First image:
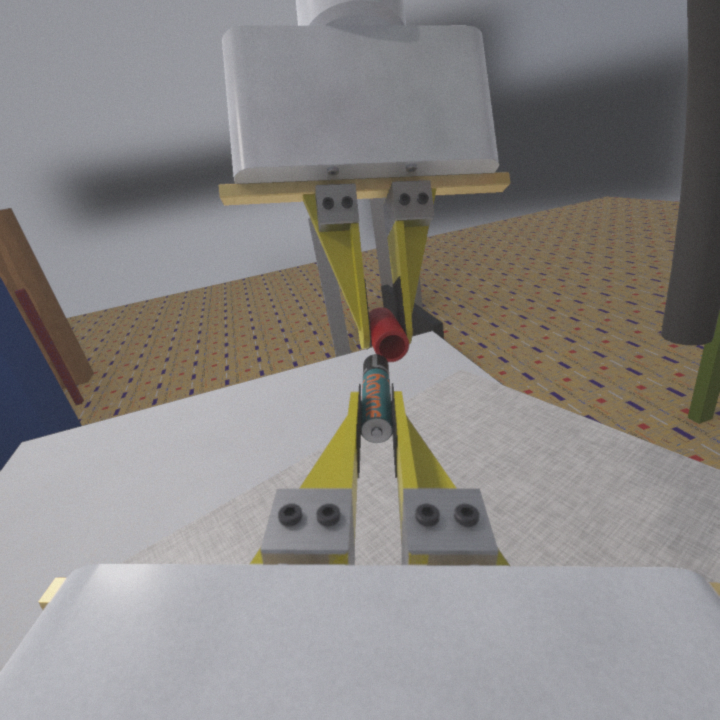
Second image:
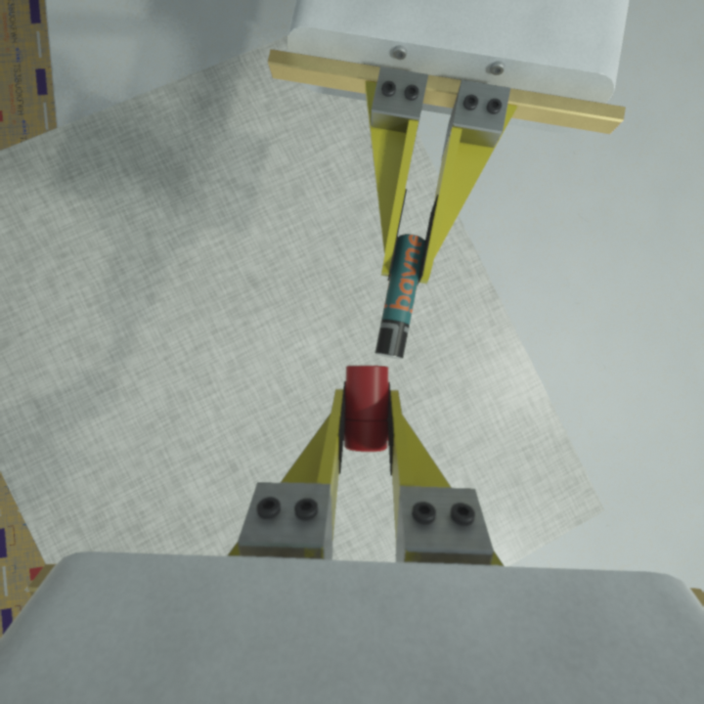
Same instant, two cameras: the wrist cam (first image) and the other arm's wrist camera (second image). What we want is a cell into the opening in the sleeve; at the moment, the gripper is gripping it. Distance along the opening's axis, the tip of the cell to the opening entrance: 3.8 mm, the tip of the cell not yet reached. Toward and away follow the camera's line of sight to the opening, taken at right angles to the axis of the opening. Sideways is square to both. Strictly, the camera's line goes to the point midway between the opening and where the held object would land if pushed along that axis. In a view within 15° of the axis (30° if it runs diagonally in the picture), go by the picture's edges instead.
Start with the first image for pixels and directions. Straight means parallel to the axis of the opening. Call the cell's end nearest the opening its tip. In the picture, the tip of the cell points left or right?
right
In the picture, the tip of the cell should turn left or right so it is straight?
left
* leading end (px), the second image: (388,356)
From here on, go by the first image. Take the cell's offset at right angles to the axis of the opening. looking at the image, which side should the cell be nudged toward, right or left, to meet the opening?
right
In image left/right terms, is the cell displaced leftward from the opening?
Yes
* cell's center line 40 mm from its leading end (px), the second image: (409,249)
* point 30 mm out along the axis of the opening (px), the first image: (410,383)
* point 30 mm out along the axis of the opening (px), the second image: (368,280)
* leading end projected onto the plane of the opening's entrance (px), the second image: (388,367)
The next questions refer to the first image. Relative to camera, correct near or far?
Near
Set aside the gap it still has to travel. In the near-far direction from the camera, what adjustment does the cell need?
Move it nearer the camera.
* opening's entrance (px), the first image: (392,347)
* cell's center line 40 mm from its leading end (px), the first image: (376,423)
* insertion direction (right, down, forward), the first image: [-0.15, -0.45, 0.88]
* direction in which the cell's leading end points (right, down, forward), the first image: [0.03, -0.46, 0.89]
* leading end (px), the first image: (375,365)
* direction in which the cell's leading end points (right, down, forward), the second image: [-0.20, 0.98, -0.08]
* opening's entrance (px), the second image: (367,366)
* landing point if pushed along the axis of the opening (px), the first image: (374,360)
